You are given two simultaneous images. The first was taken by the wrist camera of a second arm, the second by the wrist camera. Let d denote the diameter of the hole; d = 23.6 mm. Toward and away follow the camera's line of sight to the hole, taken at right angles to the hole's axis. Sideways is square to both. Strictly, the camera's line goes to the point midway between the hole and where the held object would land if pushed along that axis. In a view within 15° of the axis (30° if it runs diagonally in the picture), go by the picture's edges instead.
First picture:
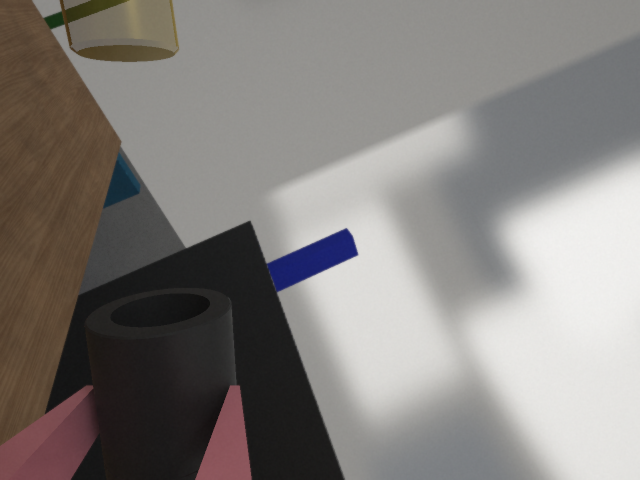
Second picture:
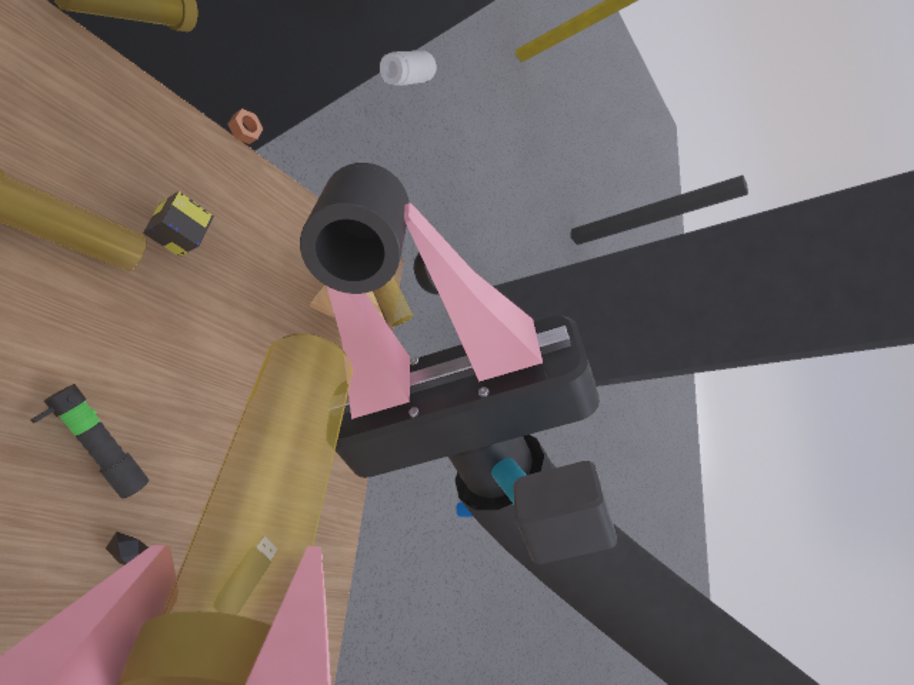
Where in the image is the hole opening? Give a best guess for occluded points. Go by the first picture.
(162, 308)

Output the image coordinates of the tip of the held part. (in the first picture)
(128, 54)

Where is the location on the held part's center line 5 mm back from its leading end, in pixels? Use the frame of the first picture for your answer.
(123, 29)

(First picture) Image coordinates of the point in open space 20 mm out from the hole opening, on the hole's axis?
(154, 230)

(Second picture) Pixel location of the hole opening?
(350, 251)

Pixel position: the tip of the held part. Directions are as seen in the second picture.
(310, 363)

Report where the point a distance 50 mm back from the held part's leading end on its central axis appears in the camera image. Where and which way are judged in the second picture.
(254, 542)

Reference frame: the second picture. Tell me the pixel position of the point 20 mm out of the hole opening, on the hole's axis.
(340, 280)

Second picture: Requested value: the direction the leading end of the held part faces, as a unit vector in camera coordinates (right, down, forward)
[0.02, -0.66, 0.75]

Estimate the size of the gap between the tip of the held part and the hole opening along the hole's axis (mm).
60 mm

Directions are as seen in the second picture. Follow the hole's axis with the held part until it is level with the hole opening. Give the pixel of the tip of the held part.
(348, 255)

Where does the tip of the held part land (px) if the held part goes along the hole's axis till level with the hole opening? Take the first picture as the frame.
(154, 310)

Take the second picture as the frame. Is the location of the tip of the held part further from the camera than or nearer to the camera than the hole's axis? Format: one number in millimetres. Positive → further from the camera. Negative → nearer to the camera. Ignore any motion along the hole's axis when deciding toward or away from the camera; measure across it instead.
2

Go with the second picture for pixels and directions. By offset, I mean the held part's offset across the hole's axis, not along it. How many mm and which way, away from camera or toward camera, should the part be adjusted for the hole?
2 mm toward the camera.

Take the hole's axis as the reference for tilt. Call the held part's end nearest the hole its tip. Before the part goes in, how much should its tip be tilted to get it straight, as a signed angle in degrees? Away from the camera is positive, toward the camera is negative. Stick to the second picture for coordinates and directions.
+5°

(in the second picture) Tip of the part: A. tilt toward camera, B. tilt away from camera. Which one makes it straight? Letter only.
B

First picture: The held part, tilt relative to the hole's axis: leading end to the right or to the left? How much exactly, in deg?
Right, 4 degrees

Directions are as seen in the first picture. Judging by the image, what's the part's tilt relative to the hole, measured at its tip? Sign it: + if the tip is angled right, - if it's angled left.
4°
